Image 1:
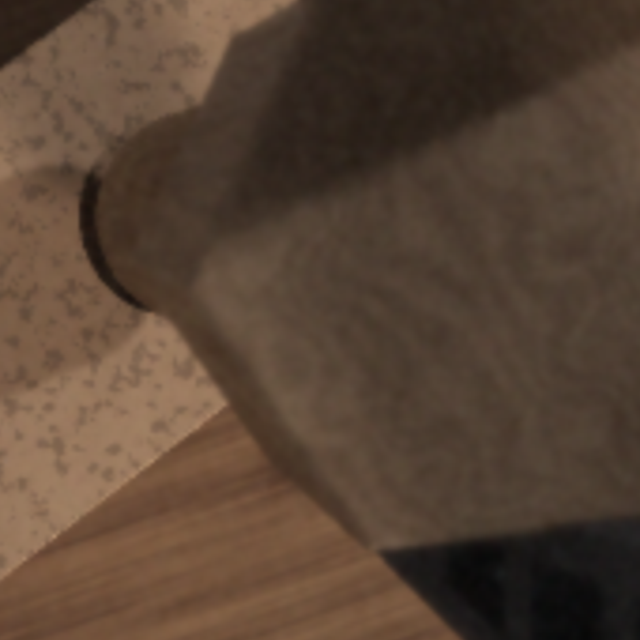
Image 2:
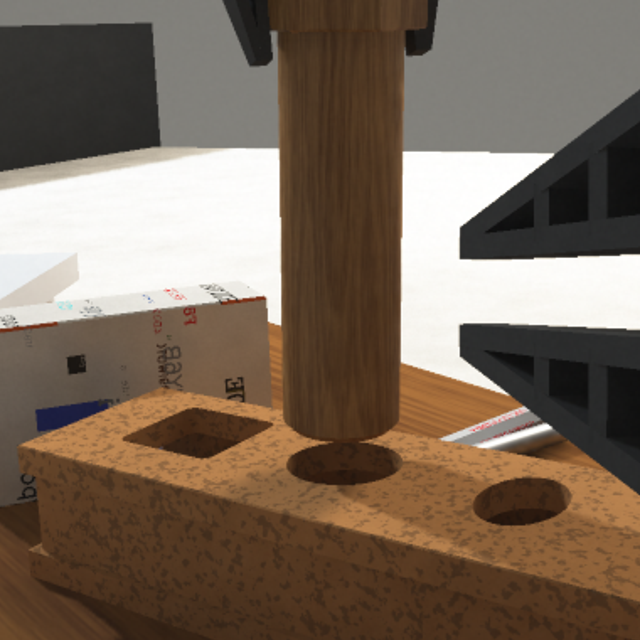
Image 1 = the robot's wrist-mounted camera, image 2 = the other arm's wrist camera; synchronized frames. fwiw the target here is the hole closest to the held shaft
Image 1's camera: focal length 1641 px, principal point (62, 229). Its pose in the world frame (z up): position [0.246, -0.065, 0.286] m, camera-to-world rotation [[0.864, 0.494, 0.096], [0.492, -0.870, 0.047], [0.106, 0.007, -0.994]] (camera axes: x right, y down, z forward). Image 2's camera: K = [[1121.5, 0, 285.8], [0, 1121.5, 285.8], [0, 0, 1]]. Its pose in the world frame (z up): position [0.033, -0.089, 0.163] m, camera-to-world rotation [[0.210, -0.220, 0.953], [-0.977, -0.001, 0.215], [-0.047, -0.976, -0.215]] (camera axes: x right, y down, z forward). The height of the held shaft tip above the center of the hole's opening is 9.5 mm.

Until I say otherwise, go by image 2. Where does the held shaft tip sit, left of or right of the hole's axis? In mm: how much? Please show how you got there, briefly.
Tip at (341, 423), hole at (344, 462)
Gap along the axis ≈ 9.5 mm
Pushed straight in, it lands at (342, 461)
Its miss has a component of 1.8 px left
Scale that way ≈ 4.21 px/mm
Offset = 1.8 / 4.21 = 0.4 mm
Answer: 0.4 mm left
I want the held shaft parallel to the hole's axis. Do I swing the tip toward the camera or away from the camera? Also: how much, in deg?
2° toward
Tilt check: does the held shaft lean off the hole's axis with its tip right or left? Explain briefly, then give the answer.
Tip at (341, 423)
50 mm back along its center line: (341, 215)
If it were straight, that would be at (333, 214)
The difference has a component of 7.7 px right
At about 4.43 px/mm, that's 7.7 / 4.43 = 1.7 mm
Its rear end leans asin(1.7 / 50) = 2° that way, so its tip points left
Answer: Left
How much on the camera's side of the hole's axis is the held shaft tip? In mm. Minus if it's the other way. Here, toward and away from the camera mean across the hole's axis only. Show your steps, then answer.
Tip at (341, 423), hole at (344, 462)
Gap along the axis ≈ 9.5 mm
Pushed straight in, it lands at (342, 461)
Its miss has a component of 1.4 px away from the camera
Scale that way ≈ 1.55 px/mm
Offset = 1.4 / 1.55 = 0.9 mm
Answer: -0.9
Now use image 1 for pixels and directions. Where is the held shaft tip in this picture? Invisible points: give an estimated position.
(199, 215)
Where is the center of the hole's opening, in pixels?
(179, 216)
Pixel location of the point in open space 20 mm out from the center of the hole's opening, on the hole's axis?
(207, 216)
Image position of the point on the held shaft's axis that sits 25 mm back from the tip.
(230, 219)
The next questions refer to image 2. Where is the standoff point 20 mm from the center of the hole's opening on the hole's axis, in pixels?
(341, 381)
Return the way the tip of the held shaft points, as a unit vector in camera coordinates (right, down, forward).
[0.01, 0.97, 0.25]
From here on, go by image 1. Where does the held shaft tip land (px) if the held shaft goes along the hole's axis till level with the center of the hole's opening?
(186, 215)
